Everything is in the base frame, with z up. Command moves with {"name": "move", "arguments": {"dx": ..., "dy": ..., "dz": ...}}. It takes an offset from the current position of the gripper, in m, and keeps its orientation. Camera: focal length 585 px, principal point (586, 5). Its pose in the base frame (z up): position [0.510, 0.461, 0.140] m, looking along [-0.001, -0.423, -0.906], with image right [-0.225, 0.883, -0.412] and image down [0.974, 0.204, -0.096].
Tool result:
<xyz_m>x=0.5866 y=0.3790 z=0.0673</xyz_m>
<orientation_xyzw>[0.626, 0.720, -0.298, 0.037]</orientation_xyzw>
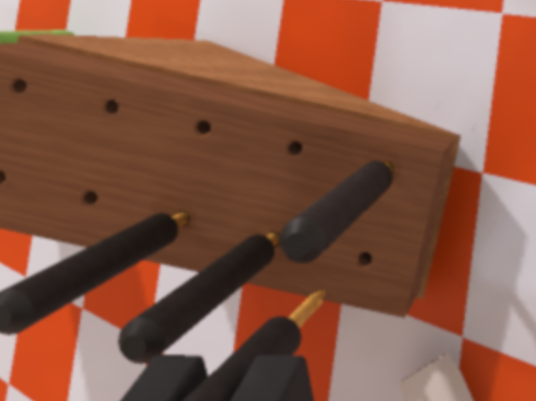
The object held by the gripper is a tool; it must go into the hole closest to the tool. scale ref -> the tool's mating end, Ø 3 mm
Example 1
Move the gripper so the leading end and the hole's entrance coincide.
{"name": "move", "arguments": {"dx": 0.0004, "dy": -0.0058, "dz": -0.0179}}
